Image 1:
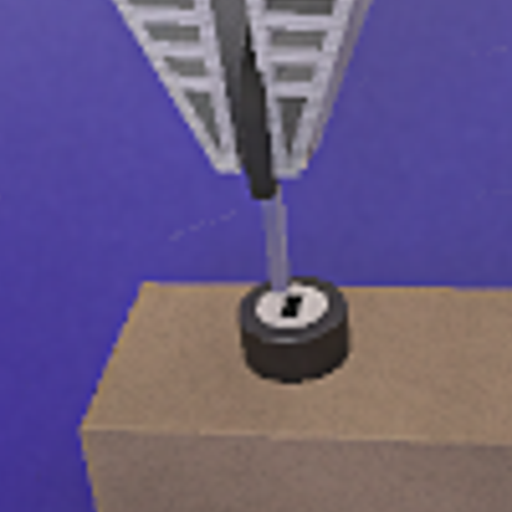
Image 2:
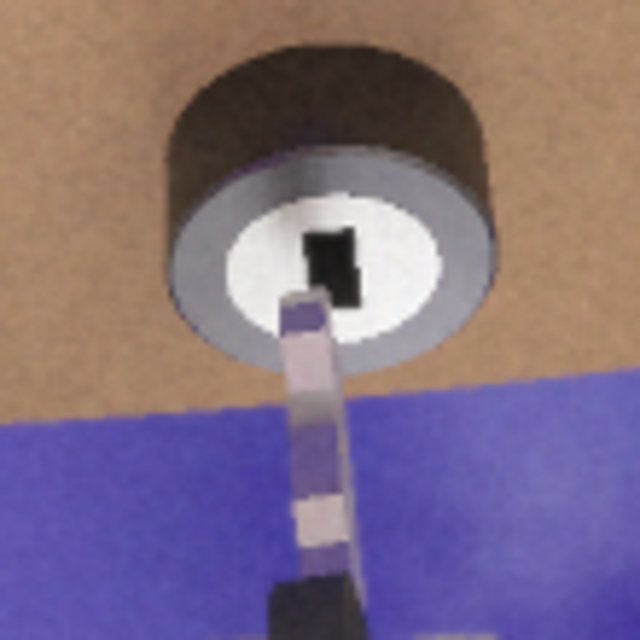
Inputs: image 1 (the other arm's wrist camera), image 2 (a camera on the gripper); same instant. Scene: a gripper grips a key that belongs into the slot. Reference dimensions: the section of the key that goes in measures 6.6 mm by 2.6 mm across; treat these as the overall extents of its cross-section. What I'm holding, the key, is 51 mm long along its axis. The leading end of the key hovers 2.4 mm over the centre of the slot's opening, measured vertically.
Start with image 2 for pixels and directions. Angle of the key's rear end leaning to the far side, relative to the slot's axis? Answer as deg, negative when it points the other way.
1

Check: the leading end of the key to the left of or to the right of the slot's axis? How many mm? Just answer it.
1.6 mm left

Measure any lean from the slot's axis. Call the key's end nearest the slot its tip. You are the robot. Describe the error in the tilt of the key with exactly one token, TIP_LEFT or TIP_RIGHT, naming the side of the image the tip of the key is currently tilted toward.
TIP_LEFT

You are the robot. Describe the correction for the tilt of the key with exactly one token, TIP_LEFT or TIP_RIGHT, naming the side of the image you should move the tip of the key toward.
TIP_RIGHT

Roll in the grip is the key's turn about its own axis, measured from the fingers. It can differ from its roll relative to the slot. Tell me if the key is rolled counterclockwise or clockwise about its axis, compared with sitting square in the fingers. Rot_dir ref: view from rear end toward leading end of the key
Counterclockwise
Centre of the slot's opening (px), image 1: [291, 306]
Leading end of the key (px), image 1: [281, 294]
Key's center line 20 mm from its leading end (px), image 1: [272, 201]
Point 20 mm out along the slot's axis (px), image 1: [280, 211]
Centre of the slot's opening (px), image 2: [332, 270]
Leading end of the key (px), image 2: [306, 300]
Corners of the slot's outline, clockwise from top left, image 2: [300, 231], [355, 226], [363, 309], [310, 313]
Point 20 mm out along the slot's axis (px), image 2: [349, 533]
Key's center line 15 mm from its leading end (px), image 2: [324, 501]
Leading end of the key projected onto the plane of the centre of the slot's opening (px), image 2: [304, 271]
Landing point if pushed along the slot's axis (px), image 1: [283, 305]
